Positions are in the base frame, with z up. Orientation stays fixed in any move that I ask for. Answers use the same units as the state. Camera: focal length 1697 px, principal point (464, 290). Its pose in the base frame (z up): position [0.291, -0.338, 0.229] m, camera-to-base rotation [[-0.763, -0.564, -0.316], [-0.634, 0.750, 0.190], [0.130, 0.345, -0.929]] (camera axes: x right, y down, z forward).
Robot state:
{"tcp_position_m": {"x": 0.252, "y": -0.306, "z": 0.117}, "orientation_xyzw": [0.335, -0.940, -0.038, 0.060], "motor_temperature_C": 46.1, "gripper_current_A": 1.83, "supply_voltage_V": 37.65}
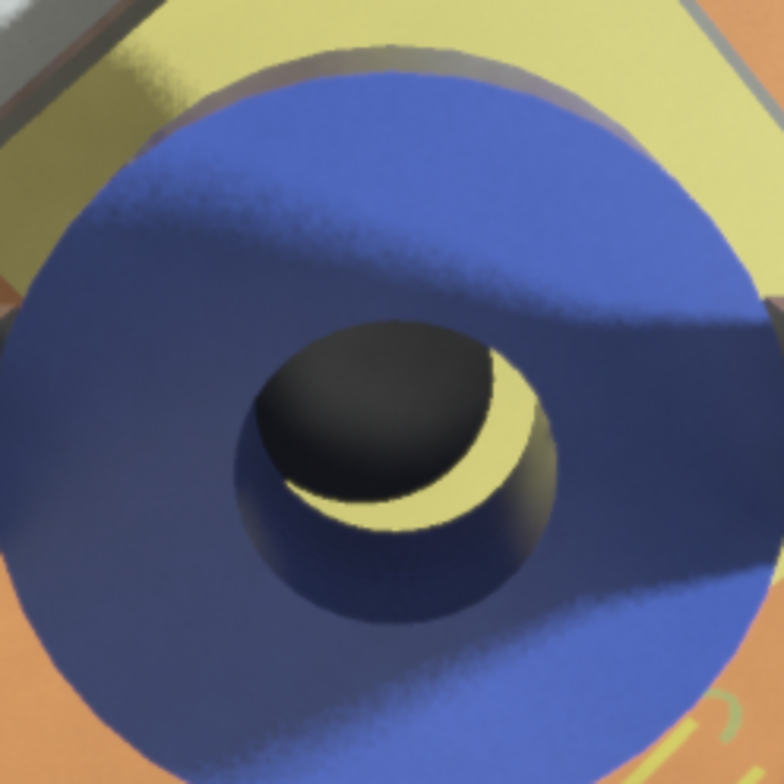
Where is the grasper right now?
{"x": 0.252, "y": -0.306, "z": 0.117}
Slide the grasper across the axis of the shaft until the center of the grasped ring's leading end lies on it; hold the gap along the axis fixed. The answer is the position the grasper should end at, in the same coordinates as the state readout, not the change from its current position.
{"x": 0.254, "y": -0.305, "z": 0.117}
